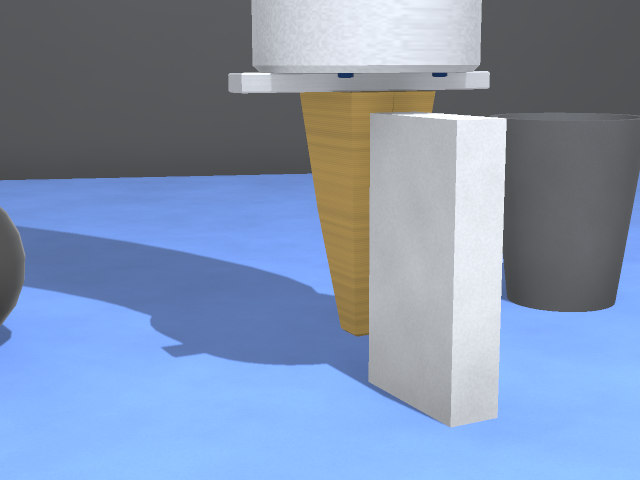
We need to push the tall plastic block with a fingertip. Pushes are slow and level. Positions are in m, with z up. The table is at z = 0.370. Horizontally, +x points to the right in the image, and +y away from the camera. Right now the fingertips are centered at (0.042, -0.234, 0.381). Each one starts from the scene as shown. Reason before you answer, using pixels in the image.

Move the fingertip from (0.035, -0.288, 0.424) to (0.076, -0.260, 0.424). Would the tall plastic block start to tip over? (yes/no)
Center of mass: (431, 260)
Path: (348, 235) to (478, 219)
The push is 0.054 m up, and the edge of the base is 0.009 m past the center of mass.
Tipping takes table friction over about 0.2, and most tables have more.
Answer: yes

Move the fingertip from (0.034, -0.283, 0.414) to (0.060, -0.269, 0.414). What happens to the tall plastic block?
Center of mass: (431, 260)
Path: (341, 268) to (429, 258)
The push is 0.044 m up, and the edge of the base is 0.008 m past the center of mass.
Tipping takes table friction over about 0.2, and most tables have more.
Answer: It starts to tip over.
